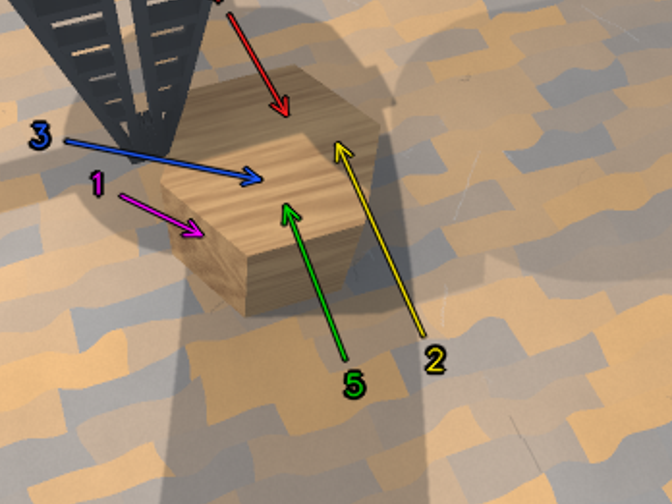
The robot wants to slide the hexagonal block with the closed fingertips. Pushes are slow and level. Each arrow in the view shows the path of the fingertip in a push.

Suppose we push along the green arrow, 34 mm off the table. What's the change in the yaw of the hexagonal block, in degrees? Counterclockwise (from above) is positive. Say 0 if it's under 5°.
0
